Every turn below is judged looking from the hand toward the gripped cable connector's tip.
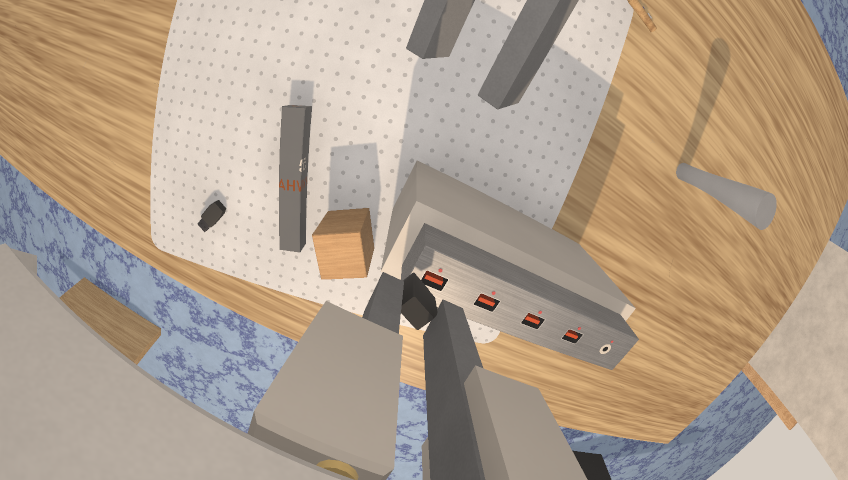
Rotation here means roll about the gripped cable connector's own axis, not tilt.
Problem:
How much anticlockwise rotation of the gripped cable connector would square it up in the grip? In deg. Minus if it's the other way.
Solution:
25
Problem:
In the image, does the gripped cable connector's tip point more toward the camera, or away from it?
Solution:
away
